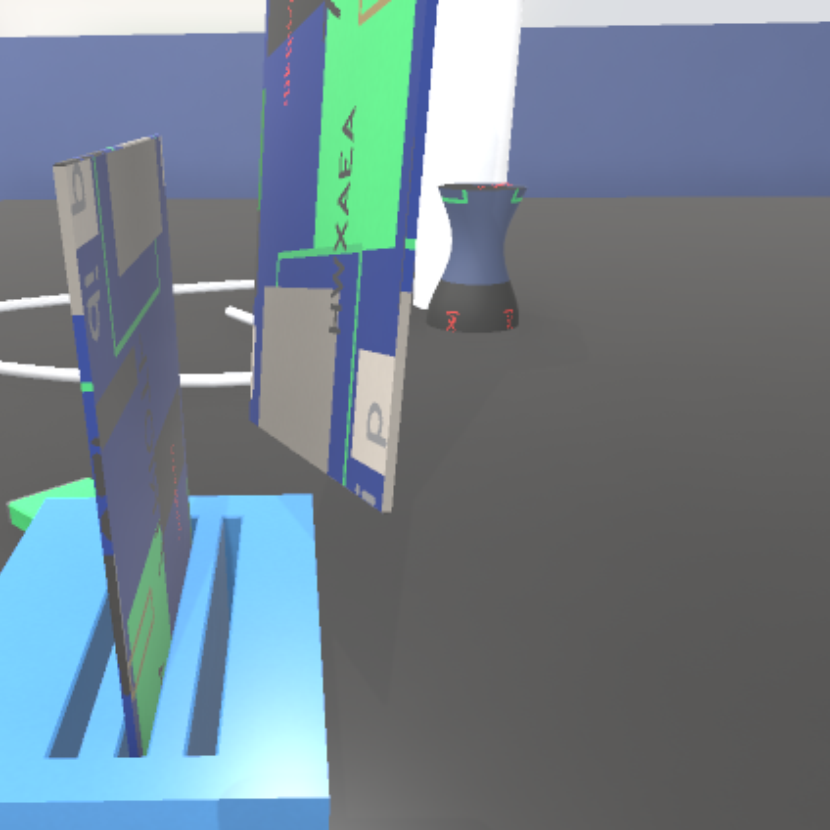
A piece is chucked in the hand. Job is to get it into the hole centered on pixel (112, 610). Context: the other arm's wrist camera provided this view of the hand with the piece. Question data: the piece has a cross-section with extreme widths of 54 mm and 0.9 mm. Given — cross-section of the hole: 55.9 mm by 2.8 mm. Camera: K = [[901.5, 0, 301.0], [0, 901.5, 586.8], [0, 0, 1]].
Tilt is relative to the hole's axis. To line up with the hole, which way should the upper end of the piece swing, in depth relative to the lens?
Toward the lens
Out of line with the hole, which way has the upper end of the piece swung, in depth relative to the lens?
Away from the lens
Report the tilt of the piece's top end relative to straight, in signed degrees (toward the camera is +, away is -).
-10°
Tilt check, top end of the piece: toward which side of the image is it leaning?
Right
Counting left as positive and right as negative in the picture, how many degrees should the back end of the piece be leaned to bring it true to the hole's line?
5°
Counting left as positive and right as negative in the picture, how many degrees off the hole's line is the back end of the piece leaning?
-5°
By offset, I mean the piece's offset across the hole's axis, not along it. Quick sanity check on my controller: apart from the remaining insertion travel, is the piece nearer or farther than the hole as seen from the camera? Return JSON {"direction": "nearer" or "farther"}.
{"direction": "nearer"}
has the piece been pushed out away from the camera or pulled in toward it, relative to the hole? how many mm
pulled in toward the camera, 4 mm
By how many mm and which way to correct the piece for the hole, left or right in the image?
23 mm left
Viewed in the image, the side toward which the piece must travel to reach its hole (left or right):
Left
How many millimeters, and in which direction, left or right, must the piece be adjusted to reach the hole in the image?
23 mm, left
